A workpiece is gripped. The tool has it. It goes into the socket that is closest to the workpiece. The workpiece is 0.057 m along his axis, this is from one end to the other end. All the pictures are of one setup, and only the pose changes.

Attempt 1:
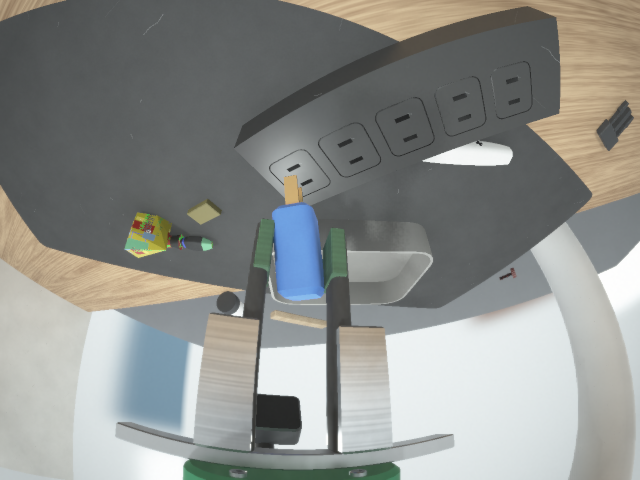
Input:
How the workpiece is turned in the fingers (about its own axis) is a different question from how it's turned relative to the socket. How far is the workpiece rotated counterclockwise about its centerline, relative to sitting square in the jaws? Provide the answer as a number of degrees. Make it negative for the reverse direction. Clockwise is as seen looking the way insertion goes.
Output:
18

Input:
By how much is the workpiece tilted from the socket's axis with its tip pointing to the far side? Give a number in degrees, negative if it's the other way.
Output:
-16

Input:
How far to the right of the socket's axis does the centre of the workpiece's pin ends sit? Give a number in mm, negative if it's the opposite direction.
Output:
-3.6

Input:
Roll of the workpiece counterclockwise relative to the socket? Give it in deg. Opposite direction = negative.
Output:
-22

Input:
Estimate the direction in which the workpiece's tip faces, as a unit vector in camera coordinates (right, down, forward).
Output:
[-0.11, -0.95, 0.30]

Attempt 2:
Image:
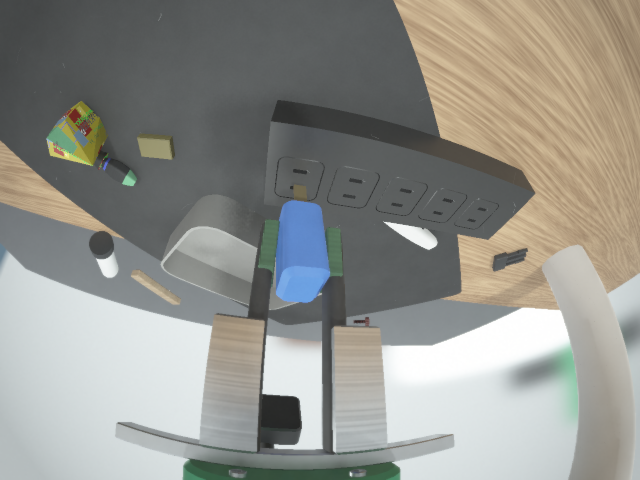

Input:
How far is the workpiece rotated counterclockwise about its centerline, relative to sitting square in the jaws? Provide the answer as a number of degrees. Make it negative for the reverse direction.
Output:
-5

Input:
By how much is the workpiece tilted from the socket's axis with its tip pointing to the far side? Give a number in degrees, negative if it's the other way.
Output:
6

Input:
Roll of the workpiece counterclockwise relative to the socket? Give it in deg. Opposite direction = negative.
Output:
-5

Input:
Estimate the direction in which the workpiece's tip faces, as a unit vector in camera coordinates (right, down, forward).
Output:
[-0.09, -0.78, 0.63]

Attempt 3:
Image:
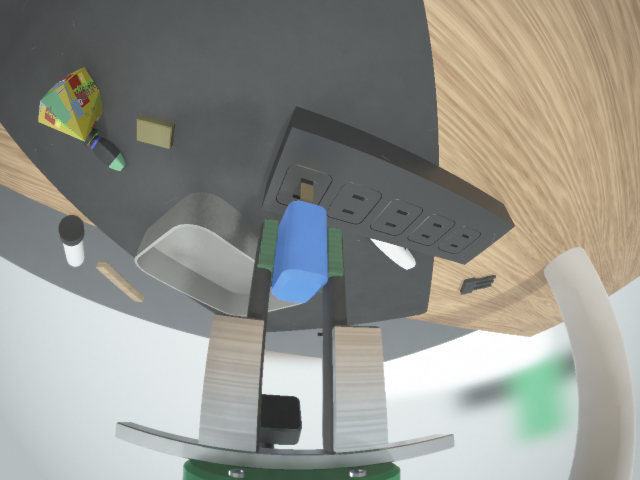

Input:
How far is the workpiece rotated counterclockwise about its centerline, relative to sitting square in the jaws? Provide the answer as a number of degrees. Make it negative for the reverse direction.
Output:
-11

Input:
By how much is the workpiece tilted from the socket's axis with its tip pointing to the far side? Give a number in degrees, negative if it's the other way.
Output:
0

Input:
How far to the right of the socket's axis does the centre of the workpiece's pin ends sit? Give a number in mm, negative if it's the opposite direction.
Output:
0.1

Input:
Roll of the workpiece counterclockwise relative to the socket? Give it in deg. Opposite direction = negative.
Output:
0

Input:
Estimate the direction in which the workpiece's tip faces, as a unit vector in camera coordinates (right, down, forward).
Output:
[0.00, -0.80, 0.59]
